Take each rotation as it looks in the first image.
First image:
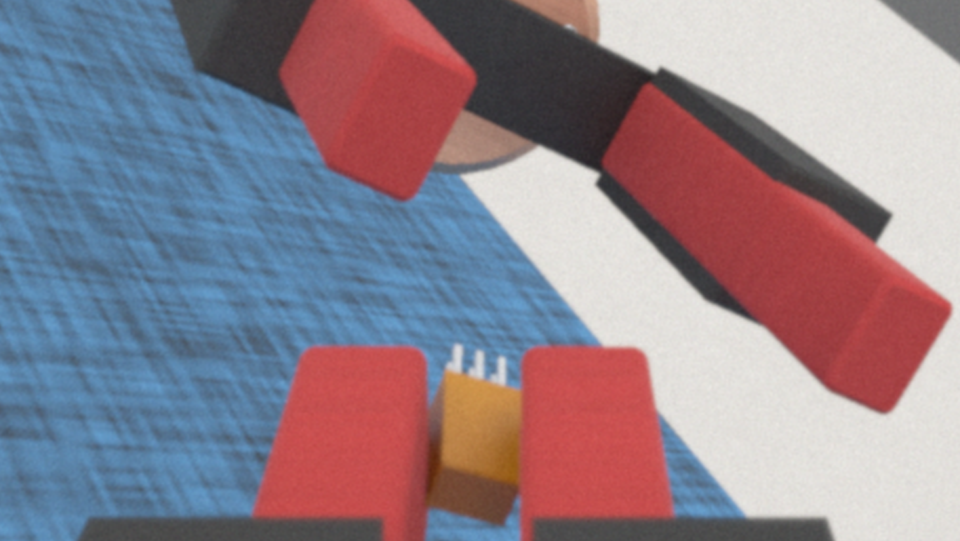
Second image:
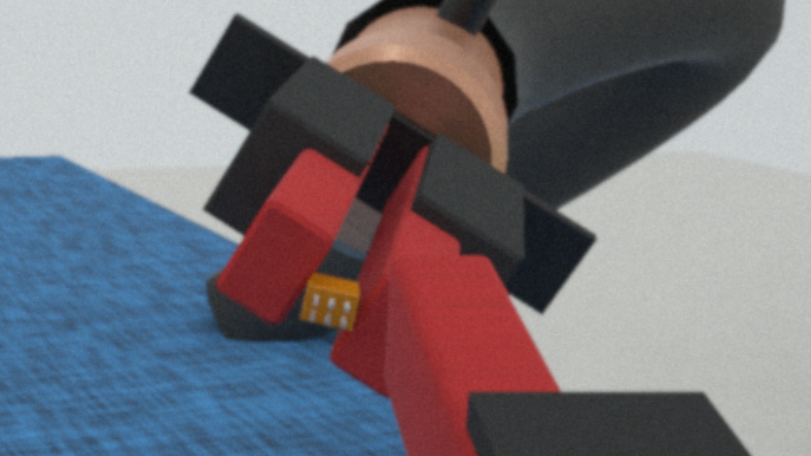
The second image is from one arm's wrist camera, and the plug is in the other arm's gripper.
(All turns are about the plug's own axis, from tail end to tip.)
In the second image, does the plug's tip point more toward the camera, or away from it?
toward

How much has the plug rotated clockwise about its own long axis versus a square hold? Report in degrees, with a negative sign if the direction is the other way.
20
